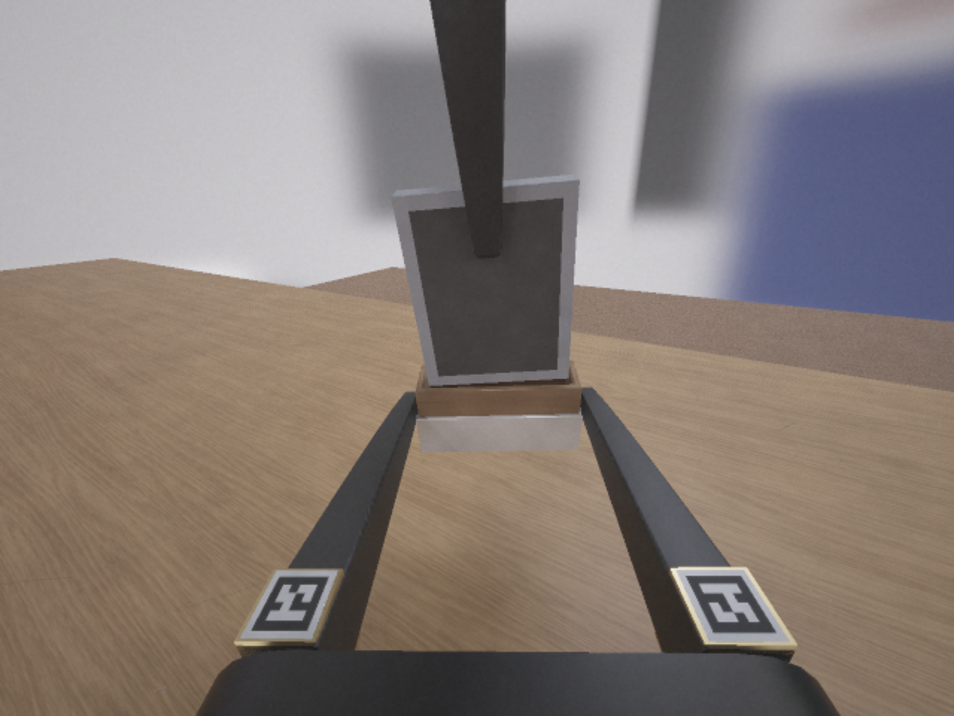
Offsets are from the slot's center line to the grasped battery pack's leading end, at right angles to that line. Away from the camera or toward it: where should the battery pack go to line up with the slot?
Away from it
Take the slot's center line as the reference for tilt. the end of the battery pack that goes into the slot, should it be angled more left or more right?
left
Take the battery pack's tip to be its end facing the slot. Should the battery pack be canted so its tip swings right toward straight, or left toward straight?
Left
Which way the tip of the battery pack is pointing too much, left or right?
It points too much to the right.
